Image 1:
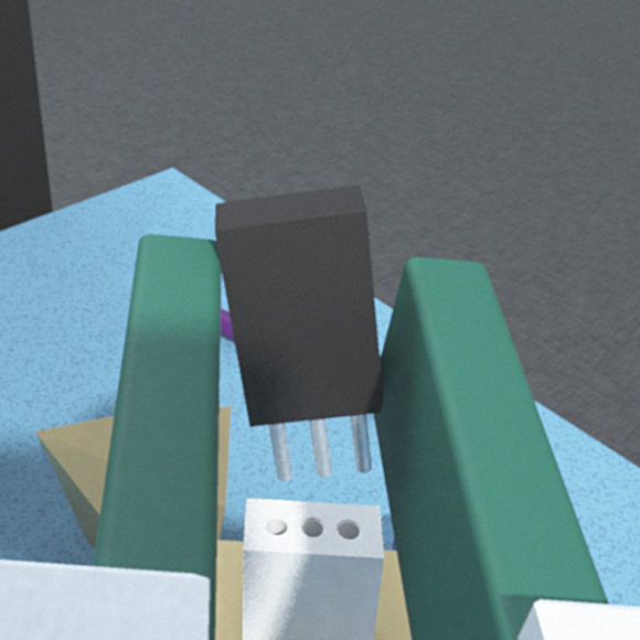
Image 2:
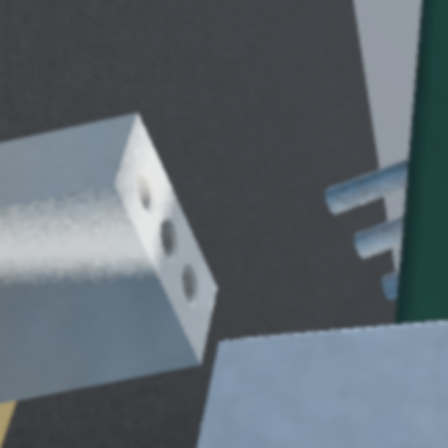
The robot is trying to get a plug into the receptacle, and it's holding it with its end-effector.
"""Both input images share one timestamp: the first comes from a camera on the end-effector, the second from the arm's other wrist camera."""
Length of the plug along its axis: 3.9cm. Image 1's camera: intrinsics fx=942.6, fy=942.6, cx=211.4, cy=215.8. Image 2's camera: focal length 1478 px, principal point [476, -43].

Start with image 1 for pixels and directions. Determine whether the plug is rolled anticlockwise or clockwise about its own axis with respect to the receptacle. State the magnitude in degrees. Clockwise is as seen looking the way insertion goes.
4° anticlockwise

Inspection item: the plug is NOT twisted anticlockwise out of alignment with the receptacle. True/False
False

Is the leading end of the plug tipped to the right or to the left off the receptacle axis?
right

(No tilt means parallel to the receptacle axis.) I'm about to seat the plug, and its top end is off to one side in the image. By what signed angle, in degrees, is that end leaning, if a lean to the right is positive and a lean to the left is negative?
-9°

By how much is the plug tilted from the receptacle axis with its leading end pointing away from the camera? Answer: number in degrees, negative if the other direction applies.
-2

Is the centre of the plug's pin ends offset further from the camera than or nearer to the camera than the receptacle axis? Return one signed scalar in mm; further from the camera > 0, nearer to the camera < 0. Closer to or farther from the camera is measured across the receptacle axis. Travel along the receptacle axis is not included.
-4.7
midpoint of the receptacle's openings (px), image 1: [313, 527]
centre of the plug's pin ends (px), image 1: [324, 471]
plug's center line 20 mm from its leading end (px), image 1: [307, 345]
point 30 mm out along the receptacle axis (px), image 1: [323, 363]
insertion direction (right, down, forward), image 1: [0.01, 0.85, 0.52]
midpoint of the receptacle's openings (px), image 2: [169, 239]
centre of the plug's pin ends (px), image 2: [359, 246]
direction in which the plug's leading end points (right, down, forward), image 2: [-0.92, 0.36, 0.15]
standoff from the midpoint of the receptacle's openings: 16.2 mm
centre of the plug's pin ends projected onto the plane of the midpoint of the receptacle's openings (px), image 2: [161, 286]
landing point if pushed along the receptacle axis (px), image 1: [318, 555]

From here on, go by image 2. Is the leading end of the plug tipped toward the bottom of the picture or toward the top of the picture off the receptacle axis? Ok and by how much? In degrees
8° down

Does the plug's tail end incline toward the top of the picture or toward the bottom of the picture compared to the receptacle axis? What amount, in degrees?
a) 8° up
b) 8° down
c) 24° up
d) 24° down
a
